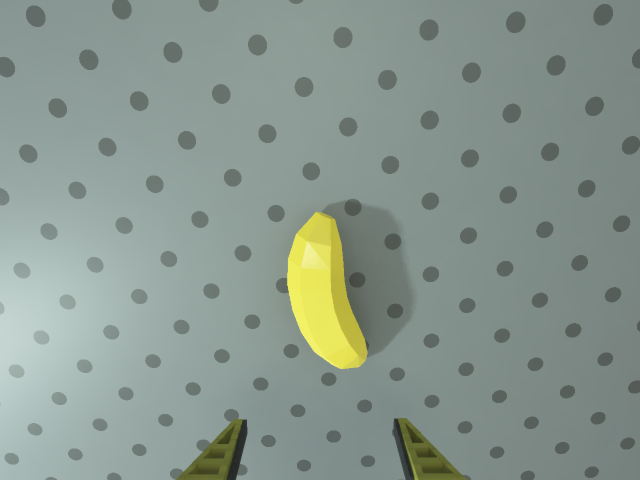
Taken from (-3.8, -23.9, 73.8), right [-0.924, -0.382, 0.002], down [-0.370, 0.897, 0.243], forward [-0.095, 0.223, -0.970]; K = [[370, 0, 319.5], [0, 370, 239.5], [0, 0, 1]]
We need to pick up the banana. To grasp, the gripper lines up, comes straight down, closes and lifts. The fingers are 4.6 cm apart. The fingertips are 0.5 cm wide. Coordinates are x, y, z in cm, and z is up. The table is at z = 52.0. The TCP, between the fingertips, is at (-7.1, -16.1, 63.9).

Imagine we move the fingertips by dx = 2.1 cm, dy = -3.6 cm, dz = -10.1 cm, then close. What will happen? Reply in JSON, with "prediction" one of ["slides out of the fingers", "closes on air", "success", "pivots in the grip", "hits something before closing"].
{"prediction": "closes on air"}
